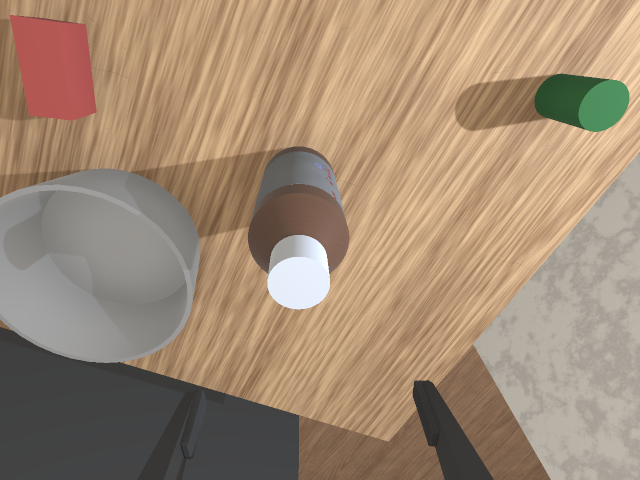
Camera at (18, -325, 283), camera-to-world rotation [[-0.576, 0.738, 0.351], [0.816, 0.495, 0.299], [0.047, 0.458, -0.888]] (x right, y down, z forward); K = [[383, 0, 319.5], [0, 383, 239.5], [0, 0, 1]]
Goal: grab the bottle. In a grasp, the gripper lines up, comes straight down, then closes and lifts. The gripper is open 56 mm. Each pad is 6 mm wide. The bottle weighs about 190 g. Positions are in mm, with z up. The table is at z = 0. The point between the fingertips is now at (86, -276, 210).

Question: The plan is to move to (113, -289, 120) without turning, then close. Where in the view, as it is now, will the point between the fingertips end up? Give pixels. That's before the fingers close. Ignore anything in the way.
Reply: (251, 267)

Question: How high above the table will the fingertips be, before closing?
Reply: 120 mm

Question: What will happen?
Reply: A finger hits the bottle on the way in.

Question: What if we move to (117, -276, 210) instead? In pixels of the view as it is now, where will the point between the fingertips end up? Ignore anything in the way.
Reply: (251, 453)

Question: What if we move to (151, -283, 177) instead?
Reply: (201, 416)

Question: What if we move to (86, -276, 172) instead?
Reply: (307, 305)

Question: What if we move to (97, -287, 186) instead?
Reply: (259, 340)

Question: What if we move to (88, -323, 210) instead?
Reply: (136, 323)

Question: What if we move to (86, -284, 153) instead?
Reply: (290, 267)
